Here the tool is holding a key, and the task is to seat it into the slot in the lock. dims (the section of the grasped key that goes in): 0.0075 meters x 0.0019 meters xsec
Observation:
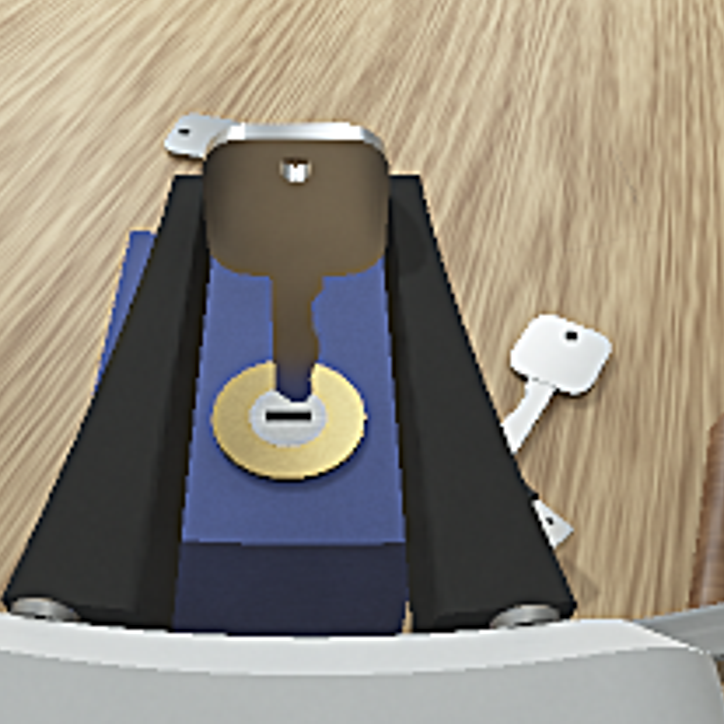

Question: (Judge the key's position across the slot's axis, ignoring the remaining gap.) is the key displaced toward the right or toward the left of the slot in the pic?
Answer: toward the right
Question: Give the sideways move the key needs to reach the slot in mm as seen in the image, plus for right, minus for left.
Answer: -1.8 mm
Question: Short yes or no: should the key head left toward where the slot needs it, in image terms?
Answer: Yes
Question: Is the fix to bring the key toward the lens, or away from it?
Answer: Away from the lens, 6.3 mm.
